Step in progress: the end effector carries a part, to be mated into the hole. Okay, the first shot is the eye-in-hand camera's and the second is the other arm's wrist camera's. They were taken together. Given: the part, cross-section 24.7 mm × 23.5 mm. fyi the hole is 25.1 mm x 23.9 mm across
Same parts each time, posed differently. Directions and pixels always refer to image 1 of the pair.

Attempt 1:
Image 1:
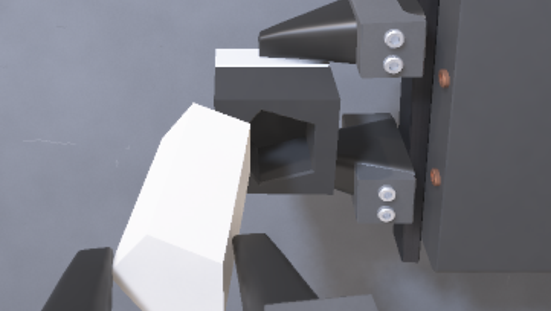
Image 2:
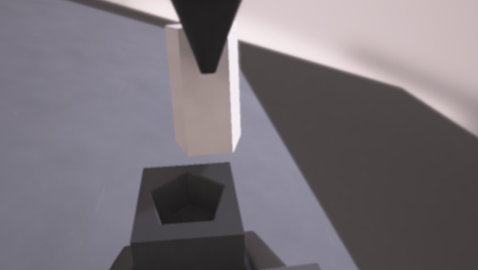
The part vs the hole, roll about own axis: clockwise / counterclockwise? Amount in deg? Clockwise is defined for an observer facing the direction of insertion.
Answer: 0°

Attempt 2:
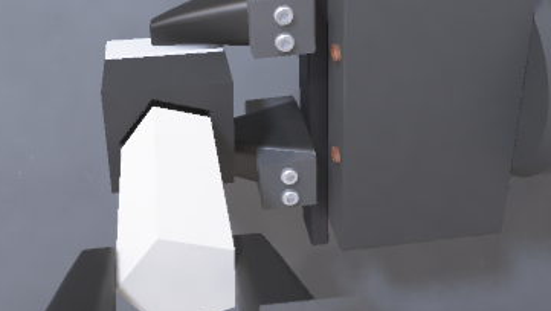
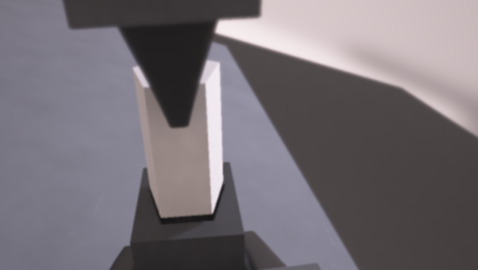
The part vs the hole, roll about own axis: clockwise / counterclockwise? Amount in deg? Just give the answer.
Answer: 0°

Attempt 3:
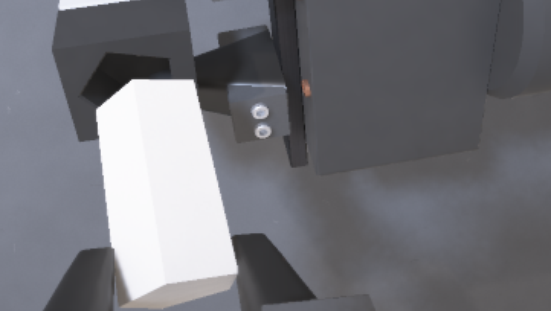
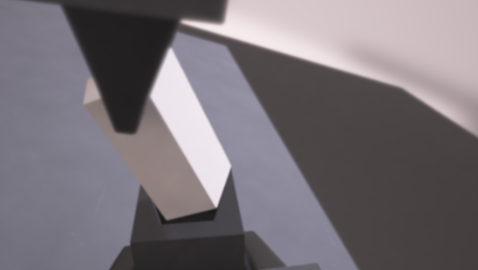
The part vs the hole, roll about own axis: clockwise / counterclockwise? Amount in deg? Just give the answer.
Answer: Clockwise, 7°

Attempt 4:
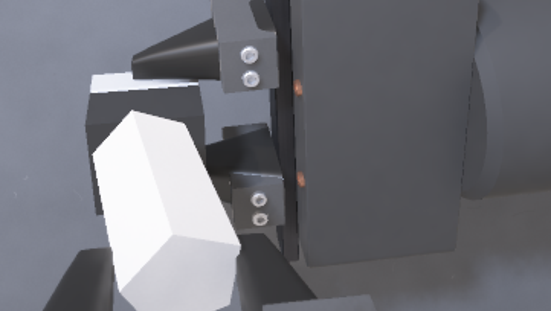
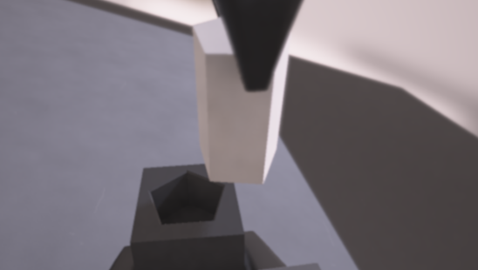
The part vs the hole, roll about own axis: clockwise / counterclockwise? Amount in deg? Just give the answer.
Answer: Clockwise, 10°
